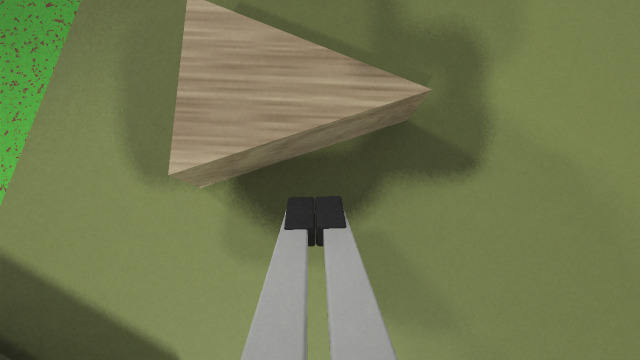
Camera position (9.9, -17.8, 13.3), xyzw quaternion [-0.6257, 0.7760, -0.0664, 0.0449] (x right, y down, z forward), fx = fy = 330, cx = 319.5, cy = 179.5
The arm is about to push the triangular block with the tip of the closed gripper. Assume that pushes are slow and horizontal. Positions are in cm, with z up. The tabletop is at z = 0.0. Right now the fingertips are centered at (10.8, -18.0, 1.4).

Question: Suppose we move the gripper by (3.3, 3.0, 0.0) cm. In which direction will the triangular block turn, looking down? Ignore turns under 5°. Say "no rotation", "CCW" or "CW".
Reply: CW

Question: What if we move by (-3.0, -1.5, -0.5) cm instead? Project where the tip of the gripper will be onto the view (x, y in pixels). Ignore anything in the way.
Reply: (372, 278)

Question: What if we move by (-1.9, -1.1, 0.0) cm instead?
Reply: (356, 250)
